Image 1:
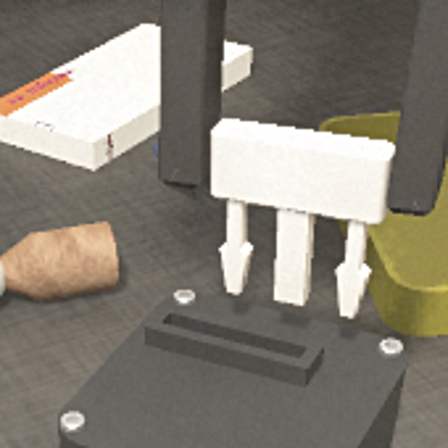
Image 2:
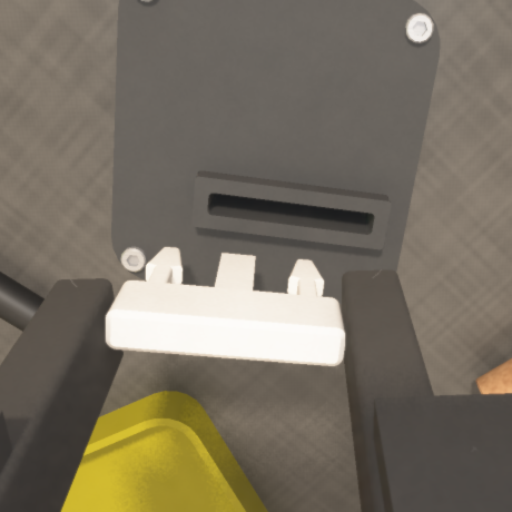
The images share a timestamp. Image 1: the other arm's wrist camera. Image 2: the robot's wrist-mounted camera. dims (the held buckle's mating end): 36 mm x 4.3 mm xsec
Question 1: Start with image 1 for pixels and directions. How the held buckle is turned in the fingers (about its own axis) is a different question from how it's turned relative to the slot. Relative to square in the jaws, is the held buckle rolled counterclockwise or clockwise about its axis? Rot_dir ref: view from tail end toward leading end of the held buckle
clockwise
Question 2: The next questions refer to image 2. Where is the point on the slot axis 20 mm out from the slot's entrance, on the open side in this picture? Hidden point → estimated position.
[291, 244]
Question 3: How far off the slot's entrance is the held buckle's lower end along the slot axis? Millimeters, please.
6.4 mm
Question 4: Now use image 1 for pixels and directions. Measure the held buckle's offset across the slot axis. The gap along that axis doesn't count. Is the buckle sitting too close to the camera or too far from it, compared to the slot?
Too far
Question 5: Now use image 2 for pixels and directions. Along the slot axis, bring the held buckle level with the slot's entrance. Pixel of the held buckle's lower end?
[240, 252]
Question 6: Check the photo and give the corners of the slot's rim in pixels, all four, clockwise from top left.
[208, 192], [375, 213], [371, 235], [207, 214]
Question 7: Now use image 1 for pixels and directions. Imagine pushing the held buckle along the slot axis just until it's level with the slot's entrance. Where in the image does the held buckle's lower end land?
[289, 322]
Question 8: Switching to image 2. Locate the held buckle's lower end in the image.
[238, 262]
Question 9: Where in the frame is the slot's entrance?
[291, 214]
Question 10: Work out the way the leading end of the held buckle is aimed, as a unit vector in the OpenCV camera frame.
[-0.06, -0.38, 0.92]
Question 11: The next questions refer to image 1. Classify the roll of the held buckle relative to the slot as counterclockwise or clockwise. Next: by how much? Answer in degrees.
counterclockwise, 1°
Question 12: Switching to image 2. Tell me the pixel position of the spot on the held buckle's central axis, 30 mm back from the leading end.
[230, 317]
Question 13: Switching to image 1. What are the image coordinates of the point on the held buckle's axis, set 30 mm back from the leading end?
[298, 179]
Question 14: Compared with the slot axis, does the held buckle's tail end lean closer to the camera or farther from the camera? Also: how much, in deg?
closer, 1°
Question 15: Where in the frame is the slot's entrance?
[232, 334]
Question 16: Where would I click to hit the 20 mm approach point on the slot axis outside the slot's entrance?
[236, 259]
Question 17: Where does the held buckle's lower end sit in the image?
[291, 299]
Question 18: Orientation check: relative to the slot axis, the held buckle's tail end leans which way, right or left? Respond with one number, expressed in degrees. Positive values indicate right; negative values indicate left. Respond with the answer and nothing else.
-1
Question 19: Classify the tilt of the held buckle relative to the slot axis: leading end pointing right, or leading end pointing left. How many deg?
right, 1°
